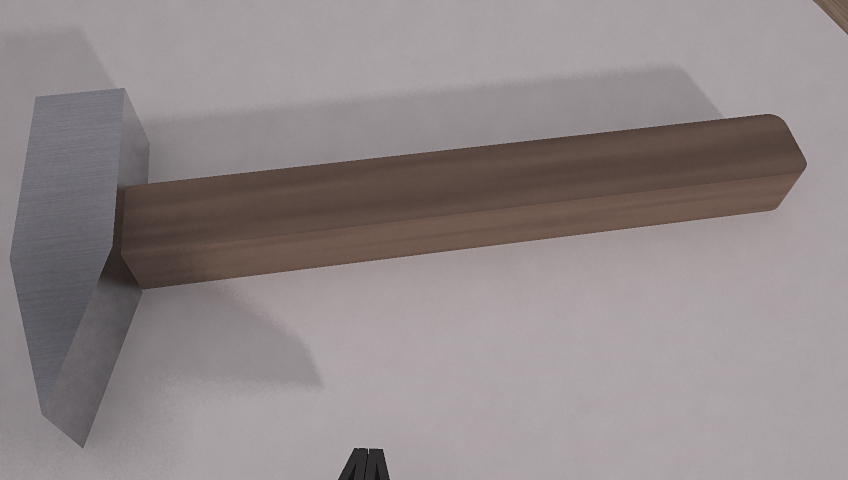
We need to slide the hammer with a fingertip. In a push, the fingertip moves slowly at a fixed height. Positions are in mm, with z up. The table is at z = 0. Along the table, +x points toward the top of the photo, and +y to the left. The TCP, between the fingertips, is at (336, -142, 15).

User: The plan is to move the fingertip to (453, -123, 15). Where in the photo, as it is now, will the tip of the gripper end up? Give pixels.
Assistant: (316, 51)

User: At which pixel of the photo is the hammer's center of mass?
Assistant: (131, 224)

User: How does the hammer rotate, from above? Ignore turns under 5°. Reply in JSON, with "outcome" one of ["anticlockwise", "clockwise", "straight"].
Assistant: {"outcome": "anticlockwise"}

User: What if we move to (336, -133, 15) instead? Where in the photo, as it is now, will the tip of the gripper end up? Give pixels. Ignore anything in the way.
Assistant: (323, 458)

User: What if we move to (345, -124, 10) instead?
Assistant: (285, 427)
